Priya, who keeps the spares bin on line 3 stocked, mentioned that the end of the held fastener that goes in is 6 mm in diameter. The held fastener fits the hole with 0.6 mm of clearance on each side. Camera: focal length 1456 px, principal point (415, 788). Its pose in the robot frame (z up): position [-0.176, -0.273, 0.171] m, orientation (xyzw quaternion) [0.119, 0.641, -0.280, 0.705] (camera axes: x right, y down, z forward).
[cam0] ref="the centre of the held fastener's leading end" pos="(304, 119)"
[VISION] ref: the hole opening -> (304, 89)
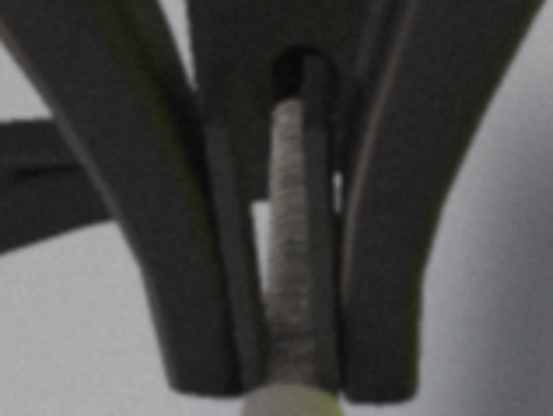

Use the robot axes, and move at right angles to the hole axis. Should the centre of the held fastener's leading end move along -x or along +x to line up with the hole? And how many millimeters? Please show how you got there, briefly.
Move right ≈ -0.2 mm, along [0.13, -0.25, -0.96]
Move farther from the camera ≈ 0.0 mm, along [0.99, 0.03, 0.13]
x: -0.2 × 0.13 + 0.0 × 0.99 = 0.0 mm
Final answer: 0.0 mm

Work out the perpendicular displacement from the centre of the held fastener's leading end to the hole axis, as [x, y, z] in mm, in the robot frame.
[-0.1, 0.0, 0.2]

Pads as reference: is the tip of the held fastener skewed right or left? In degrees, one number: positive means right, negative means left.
-1

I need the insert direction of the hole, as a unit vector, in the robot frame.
[0.00, -0.97, 0.25]

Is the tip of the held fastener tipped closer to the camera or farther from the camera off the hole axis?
closer

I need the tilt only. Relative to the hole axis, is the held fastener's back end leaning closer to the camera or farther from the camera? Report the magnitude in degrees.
17° farther

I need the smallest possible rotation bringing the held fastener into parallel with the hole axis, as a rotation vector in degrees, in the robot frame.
[-2, 4, 17]

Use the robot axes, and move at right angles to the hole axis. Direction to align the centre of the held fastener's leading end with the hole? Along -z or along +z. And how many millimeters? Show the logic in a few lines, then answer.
Move right ≈ -0.2 mm, along [0.13, -0.25, -0.96]
Move farther from the camera ≈ 0.0 mm, along [0.99, 0.03, 0.13]
z: -0.2 × -0.96 + 0.0 × 0.13 = 0.2 mm
Final answer: 0.2 mm +z
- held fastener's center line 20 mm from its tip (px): (297, 300)
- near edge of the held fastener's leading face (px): (305, 97)
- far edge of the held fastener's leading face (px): (303, 140)
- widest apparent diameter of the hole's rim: 75 px
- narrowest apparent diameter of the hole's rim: 69 px
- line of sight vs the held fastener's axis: 50°
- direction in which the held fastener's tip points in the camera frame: [0.01, -0.96, 0.27]
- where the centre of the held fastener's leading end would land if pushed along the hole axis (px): (306, 89)
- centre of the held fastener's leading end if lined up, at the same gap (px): (302, 118)
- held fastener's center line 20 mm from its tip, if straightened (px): (297, 251)
